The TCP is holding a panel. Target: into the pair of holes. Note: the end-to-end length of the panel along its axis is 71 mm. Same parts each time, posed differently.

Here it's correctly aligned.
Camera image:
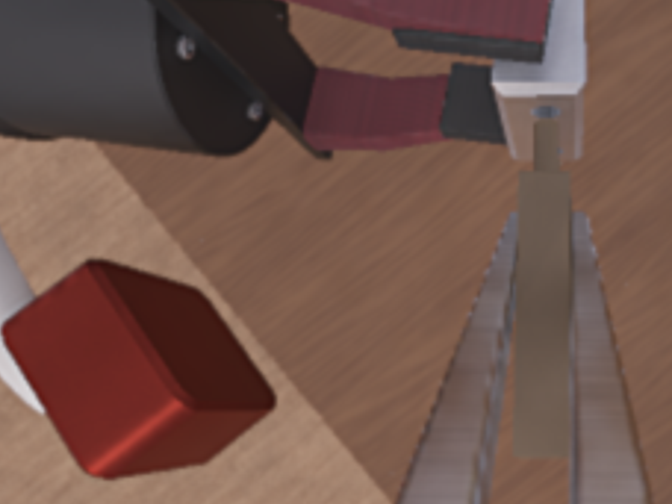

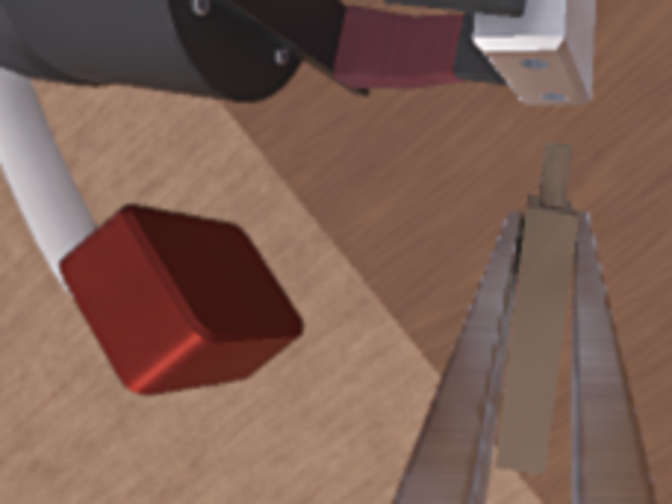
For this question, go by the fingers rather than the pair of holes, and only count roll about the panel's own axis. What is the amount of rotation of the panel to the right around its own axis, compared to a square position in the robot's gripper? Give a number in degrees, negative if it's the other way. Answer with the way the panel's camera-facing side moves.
3
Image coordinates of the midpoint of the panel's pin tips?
[558, 143]
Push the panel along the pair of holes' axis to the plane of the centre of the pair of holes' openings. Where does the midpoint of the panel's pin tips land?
[561, 76]

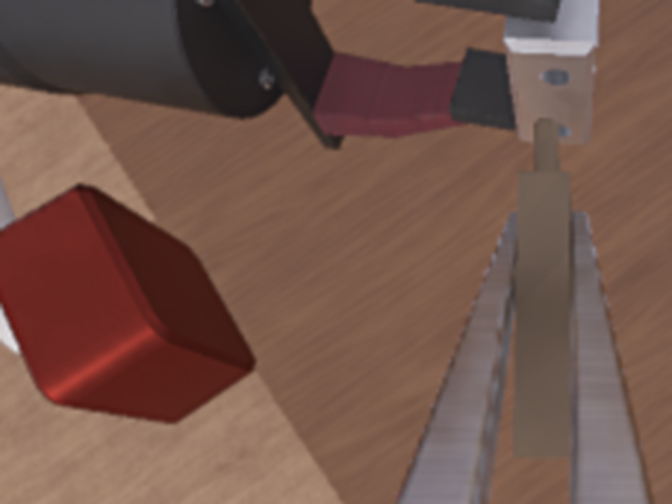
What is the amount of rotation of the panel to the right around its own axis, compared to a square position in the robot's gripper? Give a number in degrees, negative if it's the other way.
0
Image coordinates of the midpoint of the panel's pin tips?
[548, 141]
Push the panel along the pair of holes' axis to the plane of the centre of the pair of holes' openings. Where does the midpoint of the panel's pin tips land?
[550, 114]

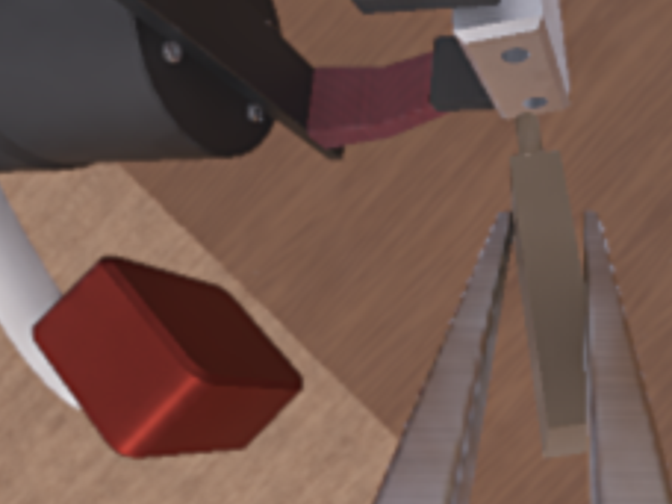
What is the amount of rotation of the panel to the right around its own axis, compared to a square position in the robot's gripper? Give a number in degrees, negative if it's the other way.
4
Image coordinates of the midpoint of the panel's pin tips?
[525, 146]
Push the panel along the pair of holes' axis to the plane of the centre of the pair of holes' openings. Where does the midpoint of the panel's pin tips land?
[520, 95]

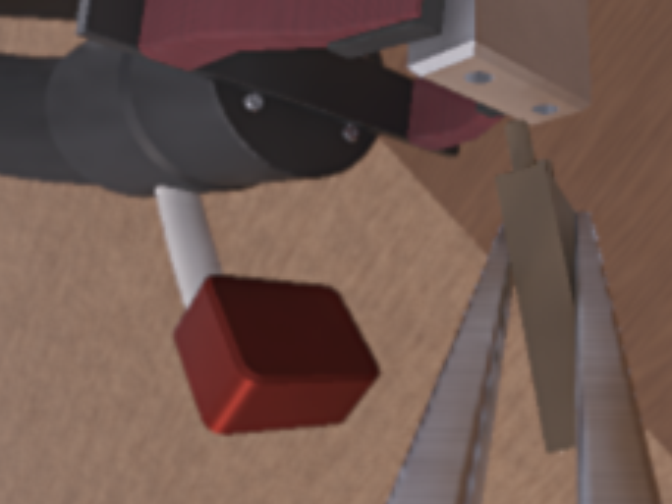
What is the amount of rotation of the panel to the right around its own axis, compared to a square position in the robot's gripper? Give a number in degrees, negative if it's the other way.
-11
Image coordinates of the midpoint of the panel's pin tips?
[529, 144]
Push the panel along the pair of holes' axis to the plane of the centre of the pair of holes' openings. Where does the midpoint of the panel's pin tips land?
[528, 105]

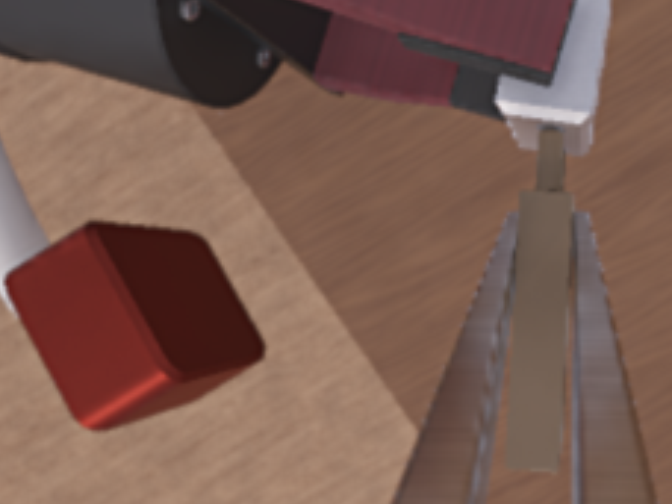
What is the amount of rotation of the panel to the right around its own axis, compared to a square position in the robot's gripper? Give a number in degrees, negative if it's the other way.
-1
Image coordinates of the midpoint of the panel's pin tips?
[553, 141]
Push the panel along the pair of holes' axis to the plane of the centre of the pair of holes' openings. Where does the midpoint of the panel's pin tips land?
[553, 139]

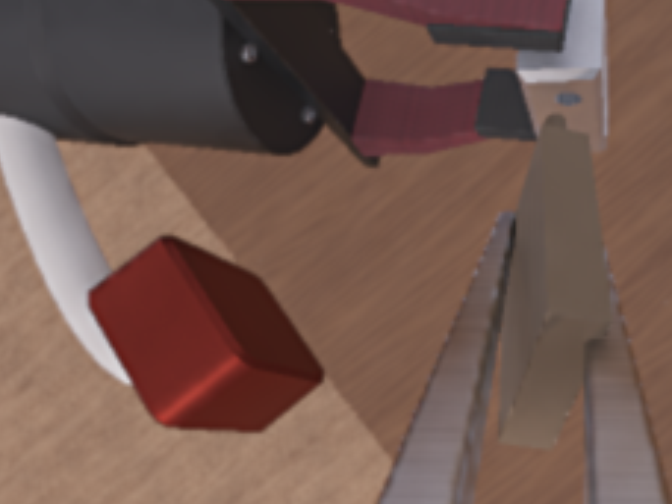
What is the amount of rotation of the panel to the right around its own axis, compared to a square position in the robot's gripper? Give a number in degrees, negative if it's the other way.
16
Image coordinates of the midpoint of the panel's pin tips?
[542, 161]
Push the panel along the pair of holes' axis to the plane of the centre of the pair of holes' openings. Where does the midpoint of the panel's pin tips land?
[543, 123]

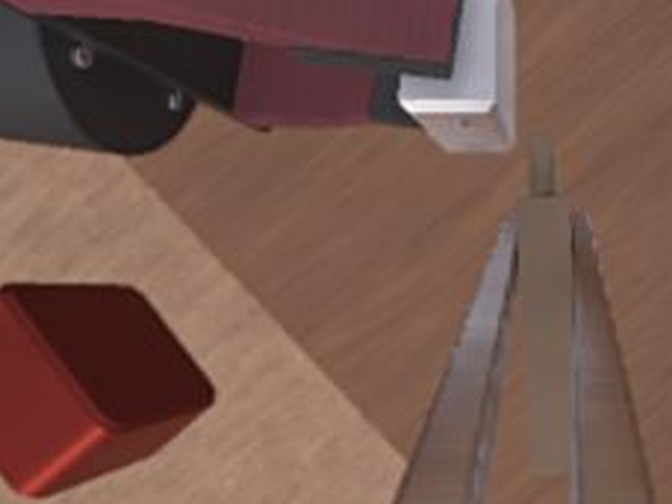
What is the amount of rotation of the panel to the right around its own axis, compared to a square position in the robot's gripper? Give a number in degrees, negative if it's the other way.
0
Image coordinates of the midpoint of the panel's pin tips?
[541, 141]
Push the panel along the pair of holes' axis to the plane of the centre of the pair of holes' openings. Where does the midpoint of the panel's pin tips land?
[541, 135]
